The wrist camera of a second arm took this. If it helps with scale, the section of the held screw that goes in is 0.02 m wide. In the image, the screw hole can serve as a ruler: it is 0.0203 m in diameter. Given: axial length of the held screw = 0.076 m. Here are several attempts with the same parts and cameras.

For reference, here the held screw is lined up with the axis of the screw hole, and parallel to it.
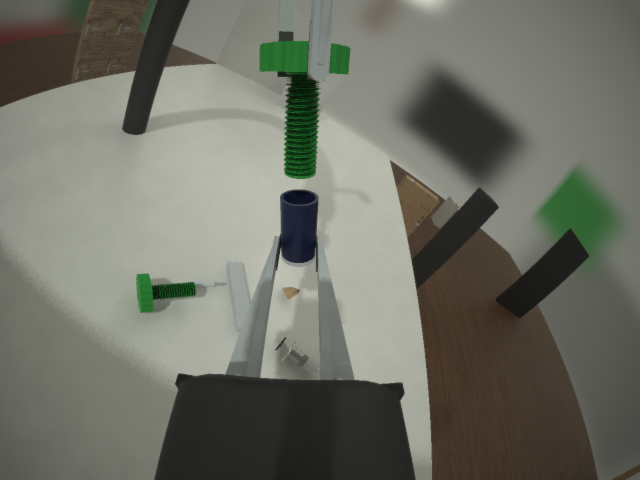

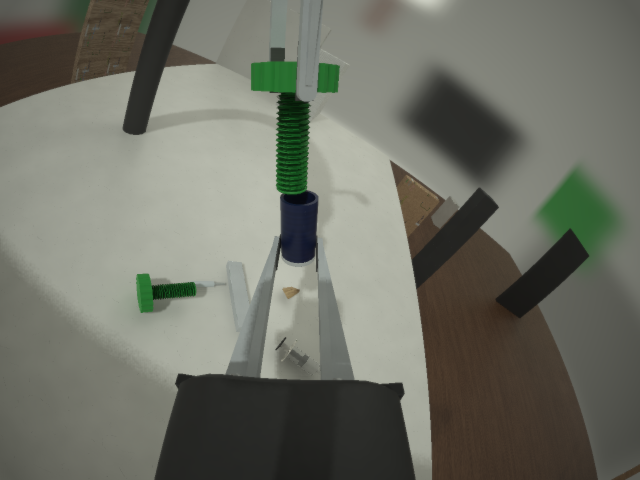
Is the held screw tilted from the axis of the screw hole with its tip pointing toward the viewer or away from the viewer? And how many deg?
1 deg toward

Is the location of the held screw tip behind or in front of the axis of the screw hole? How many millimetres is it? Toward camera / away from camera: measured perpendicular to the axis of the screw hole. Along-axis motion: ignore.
0 mm
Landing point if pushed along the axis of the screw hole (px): [291, 196]

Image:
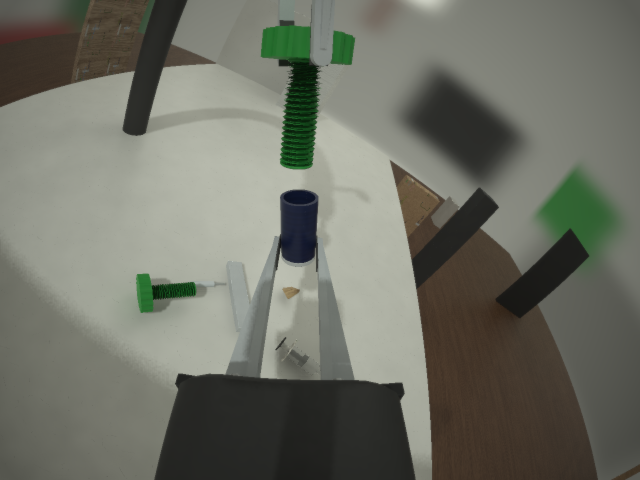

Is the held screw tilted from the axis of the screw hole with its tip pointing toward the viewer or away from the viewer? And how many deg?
0 deg

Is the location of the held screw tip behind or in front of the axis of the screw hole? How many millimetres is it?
3 mm in front
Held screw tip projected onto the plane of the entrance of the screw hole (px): [295, 199]

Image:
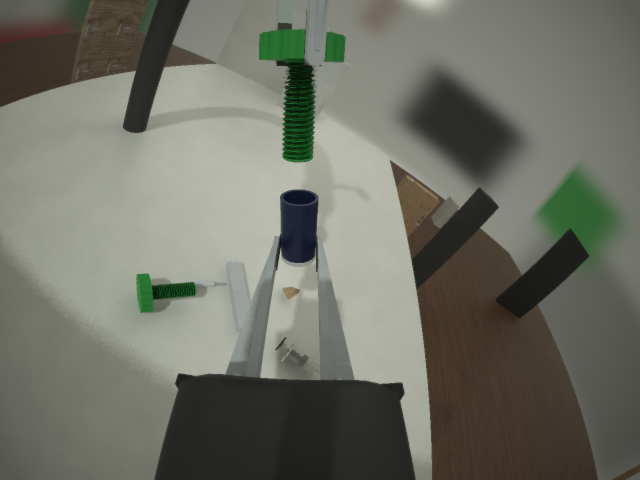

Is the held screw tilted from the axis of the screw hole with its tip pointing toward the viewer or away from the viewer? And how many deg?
0 deg

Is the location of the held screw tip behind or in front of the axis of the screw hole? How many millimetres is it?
9 mm behind
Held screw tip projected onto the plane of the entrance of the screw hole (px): [296, 191]

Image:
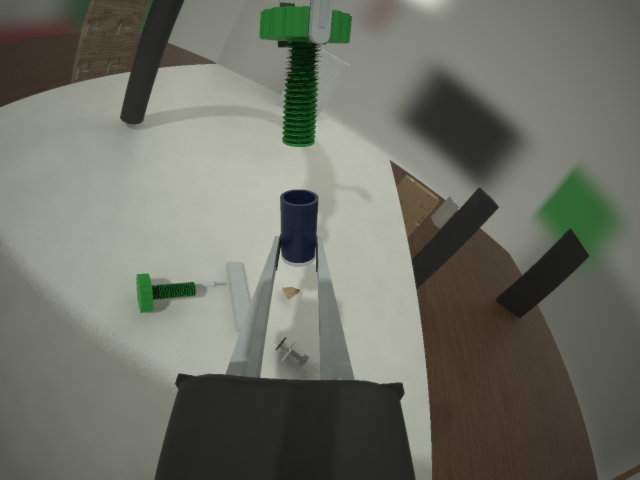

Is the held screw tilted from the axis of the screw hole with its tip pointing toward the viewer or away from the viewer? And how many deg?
2 deg away

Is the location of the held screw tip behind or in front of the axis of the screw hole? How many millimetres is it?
4 mm behind
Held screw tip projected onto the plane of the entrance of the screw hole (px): [297, 194]

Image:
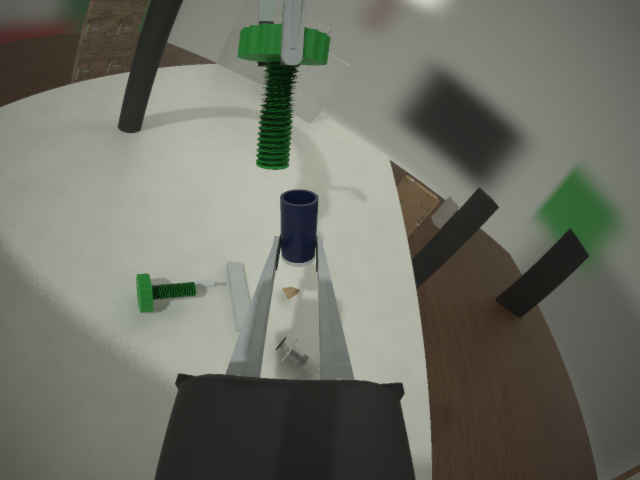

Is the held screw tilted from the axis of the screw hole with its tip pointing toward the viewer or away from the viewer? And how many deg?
4 deg toward

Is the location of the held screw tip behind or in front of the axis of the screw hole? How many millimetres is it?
5 mm in front
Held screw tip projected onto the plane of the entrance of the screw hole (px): [273, 200]

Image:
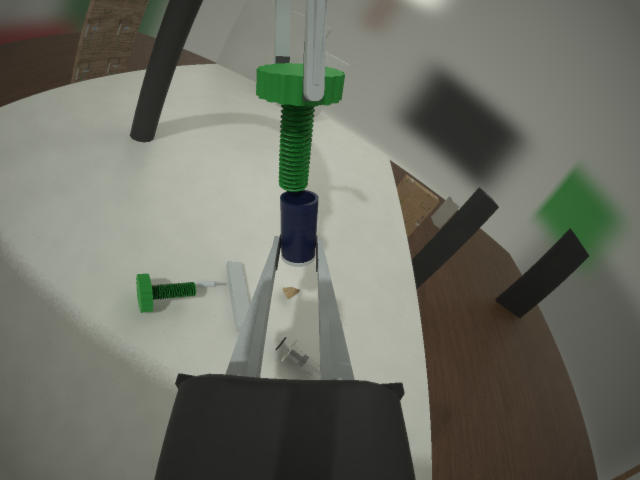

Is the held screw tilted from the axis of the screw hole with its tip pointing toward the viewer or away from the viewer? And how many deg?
9 deg away

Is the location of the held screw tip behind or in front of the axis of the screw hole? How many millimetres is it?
12 mm behind
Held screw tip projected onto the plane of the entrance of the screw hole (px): [293, 189]
